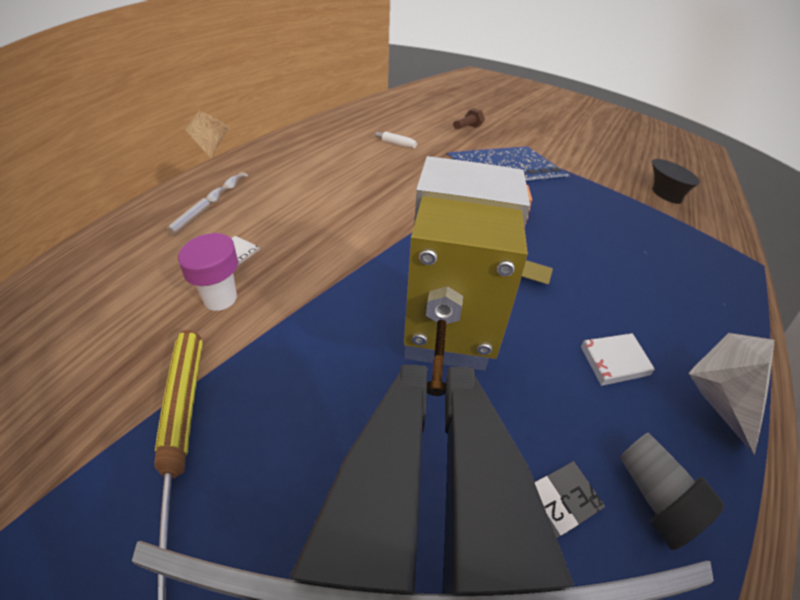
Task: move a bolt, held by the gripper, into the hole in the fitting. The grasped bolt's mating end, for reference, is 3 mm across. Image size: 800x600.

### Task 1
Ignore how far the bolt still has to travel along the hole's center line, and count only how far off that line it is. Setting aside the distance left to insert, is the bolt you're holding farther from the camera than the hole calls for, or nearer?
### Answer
Farther

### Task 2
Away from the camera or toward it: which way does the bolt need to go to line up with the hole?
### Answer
toward

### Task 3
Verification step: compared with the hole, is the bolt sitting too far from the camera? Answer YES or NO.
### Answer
YES

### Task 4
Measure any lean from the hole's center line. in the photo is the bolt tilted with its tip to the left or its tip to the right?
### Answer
left

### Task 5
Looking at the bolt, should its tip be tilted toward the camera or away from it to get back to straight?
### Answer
away

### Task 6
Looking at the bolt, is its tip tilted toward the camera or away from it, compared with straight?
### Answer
toward

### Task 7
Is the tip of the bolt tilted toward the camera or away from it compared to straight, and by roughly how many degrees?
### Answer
Toward the camera, 12°
